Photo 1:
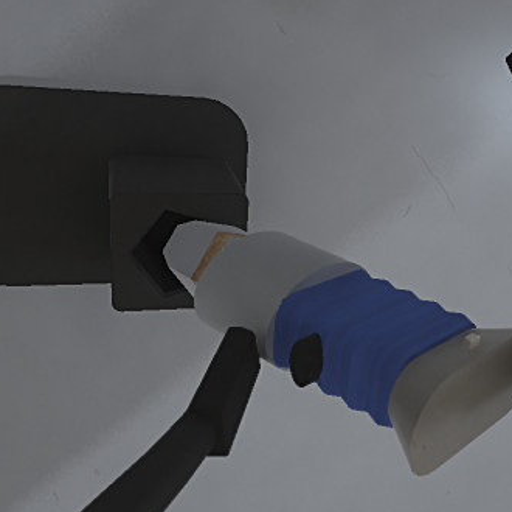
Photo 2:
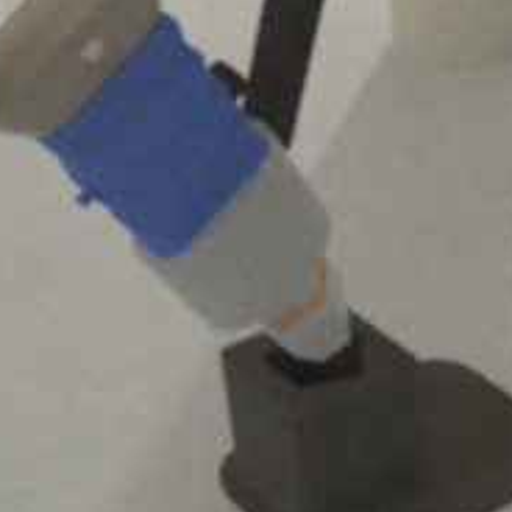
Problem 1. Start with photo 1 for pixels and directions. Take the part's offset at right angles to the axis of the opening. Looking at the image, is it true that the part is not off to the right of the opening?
No
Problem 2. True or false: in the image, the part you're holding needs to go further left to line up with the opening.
True
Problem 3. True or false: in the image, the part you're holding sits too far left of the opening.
False
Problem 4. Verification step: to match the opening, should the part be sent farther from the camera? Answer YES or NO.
YES
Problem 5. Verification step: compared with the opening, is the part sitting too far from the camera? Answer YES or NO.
NO
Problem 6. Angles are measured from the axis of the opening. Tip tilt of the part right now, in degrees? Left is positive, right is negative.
+30°
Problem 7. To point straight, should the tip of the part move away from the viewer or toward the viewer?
away
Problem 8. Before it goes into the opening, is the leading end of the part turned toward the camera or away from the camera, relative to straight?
toward
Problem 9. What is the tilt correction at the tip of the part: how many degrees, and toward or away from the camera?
9° away from the camera
